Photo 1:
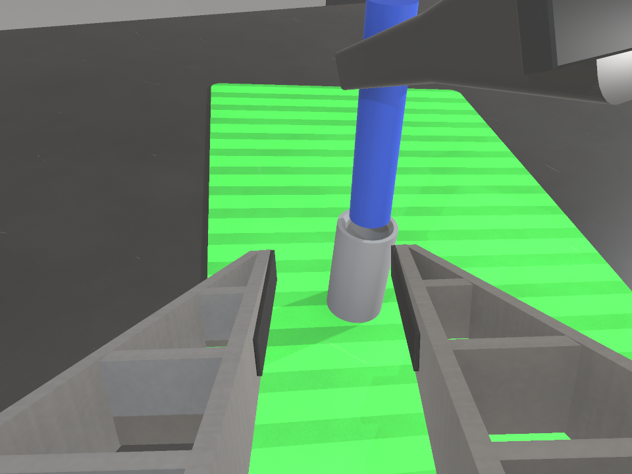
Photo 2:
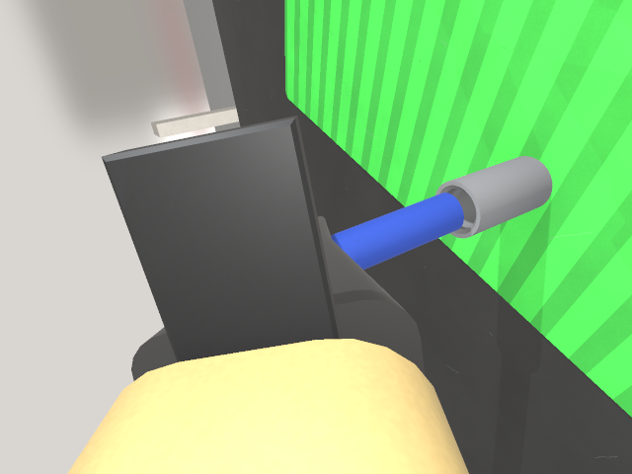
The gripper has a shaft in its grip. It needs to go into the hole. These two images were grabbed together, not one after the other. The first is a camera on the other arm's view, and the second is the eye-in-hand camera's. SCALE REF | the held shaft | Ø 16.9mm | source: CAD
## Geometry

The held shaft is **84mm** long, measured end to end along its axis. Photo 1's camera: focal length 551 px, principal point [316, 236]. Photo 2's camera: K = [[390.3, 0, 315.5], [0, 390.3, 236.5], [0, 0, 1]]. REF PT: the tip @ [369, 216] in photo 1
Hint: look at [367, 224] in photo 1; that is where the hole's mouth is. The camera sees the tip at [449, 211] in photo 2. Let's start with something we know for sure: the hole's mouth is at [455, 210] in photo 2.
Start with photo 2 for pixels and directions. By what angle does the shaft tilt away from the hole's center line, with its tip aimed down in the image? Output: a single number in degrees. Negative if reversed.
-1
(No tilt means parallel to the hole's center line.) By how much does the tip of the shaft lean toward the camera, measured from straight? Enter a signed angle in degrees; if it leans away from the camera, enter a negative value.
3°
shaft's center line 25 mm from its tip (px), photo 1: [375, 162]
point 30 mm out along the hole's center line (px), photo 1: [378, 161]
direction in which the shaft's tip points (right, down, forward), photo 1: [-0.03, 0.81, 0.59]
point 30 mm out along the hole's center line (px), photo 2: [400, 231]
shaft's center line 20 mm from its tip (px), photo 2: [411, 227]
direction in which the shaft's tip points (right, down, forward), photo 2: [0.89, -0.33, 0.32]
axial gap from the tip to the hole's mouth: 3.9 mm
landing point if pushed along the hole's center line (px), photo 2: [455, 209]
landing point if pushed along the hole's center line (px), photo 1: [368, 224]
